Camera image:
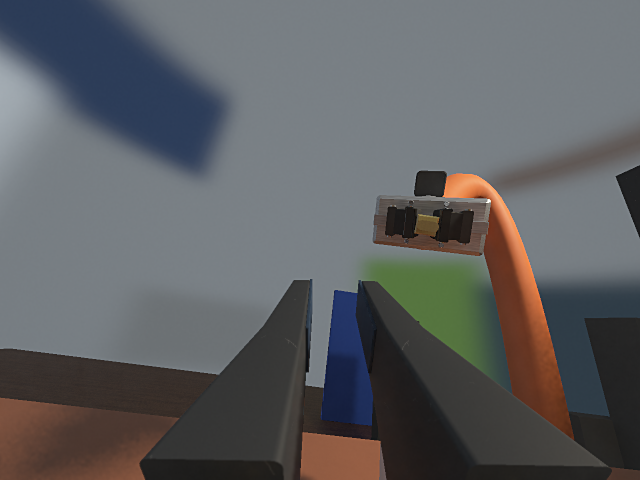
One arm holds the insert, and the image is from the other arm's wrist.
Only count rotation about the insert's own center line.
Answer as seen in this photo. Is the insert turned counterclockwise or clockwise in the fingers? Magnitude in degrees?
5° clockwise
